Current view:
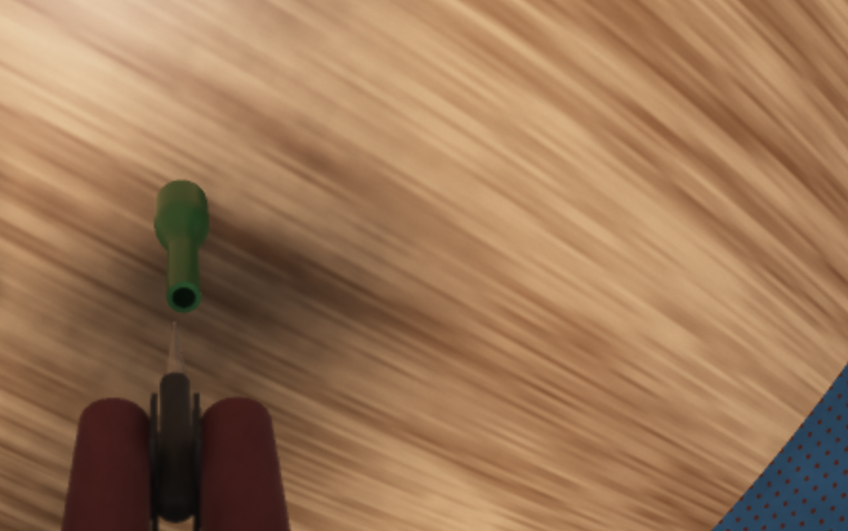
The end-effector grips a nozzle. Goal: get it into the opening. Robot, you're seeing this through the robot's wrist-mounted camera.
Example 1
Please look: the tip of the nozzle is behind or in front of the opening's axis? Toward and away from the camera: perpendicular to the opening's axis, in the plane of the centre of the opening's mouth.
Behind
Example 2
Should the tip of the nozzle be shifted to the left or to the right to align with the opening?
Right
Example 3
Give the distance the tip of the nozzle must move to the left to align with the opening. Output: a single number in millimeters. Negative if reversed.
-2.3
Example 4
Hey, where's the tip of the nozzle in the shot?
(174, 323)
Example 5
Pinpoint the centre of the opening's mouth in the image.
(183, 297)
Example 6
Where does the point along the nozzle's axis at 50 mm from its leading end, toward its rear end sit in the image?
(175, 451)
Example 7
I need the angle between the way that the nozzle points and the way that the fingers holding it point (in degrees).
0°
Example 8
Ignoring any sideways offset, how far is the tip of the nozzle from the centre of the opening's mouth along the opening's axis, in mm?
2.3 mm
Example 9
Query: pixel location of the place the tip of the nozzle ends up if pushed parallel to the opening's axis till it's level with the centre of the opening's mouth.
(174, 318)
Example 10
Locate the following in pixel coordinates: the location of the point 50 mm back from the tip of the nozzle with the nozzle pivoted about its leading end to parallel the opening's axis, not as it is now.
(175, 451)
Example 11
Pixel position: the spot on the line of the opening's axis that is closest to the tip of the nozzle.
(183, 302)
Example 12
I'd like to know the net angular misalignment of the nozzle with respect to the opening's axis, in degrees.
0°
